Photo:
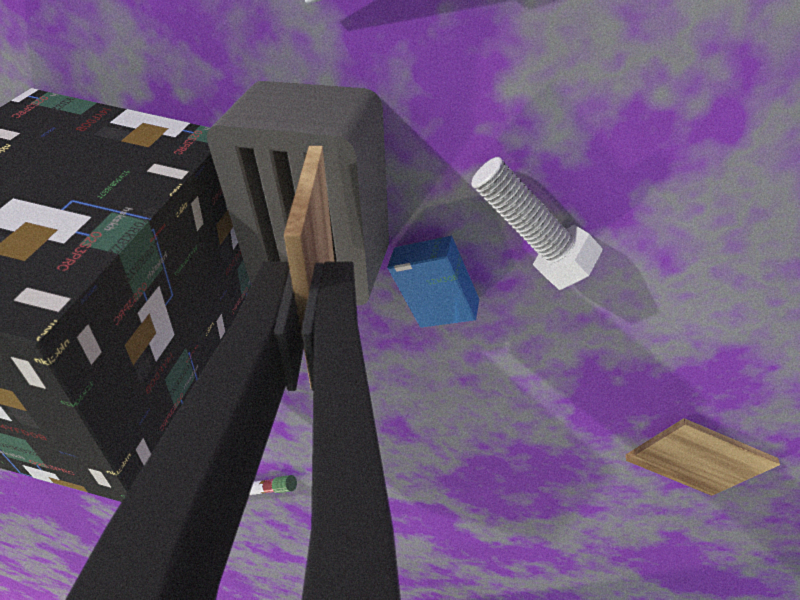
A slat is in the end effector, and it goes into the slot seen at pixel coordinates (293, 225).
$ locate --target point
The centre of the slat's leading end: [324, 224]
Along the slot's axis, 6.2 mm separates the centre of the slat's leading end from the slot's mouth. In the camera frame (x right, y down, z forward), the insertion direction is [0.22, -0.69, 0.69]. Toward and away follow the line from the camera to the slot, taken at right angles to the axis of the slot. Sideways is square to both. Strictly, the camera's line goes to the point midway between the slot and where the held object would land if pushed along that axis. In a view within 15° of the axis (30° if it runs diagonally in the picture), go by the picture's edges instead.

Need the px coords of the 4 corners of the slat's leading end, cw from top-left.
[309, 145], [322, 145], [337, 289], [326, 289]

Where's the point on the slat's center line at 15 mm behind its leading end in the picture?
[318, 256]

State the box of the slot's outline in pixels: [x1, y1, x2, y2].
[271, 151, 311, 284]

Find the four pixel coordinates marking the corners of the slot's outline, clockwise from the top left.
[271, 151], [286, 153], [311, 284], [299, 282]

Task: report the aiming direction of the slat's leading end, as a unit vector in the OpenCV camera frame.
[0.00, -0.66, 0.75]

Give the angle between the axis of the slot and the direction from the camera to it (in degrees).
44°

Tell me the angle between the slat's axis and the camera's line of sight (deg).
34°

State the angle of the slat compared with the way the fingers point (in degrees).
0°

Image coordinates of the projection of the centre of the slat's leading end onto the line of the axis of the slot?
[286, 237]

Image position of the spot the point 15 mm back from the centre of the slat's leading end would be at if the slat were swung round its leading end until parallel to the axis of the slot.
[307, 257]

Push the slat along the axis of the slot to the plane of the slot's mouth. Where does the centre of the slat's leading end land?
[331, 212]

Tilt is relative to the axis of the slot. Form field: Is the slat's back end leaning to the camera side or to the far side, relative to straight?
The back end leans 9° to the camera side.

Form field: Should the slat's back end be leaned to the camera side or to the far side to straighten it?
The back end should be leaned 9° to the far side.

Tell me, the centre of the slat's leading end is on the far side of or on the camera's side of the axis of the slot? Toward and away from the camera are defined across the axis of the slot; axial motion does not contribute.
Camera's side

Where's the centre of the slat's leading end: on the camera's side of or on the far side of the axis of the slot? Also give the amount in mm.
Camera's side, 12 mm

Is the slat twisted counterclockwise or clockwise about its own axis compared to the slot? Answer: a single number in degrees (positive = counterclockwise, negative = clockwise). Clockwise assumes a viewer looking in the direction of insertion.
-1

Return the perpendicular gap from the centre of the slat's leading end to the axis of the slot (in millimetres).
15 mm
